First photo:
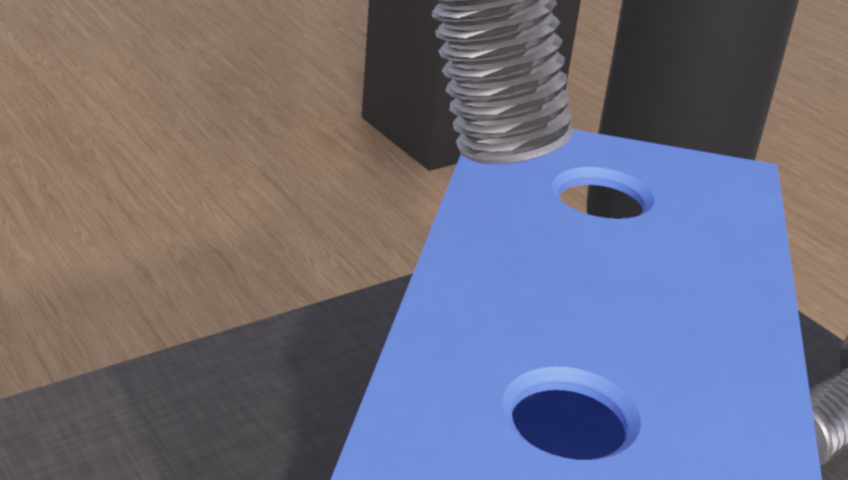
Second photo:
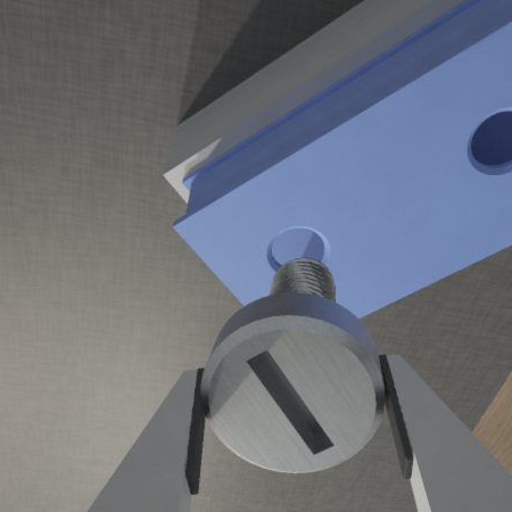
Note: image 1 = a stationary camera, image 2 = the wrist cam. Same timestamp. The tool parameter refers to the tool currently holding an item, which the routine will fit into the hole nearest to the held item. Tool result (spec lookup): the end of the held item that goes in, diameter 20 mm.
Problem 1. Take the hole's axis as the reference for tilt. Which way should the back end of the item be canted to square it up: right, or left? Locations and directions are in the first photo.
It should be canted right.

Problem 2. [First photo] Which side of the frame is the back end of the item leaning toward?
Left

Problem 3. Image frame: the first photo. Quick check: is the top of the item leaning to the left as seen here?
Yes.

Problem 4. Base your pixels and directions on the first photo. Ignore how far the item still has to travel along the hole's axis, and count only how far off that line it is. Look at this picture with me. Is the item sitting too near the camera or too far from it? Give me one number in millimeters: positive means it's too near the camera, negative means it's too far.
-9.5 mm

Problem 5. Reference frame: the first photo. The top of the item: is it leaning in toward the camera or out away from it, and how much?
Out away from the camera, 3 degrees

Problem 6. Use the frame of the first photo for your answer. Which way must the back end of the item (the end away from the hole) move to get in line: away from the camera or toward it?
Toward it

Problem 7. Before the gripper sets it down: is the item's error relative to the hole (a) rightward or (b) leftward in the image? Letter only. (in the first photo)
b

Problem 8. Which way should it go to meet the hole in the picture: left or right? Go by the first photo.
Right

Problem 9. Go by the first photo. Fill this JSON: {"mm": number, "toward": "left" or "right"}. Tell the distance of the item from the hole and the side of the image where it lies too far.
{"mm": 17.5, "toward": "left"}
